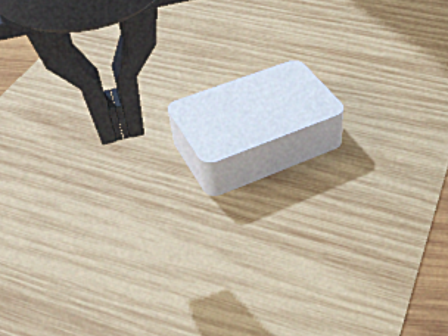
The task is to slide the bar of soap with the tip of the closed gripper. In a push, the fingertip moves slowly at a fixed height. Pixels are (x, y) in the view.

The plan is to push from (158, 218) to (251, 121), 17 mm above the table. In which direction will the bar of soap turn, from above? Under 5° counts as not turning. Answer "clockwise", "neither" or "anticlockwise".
neither
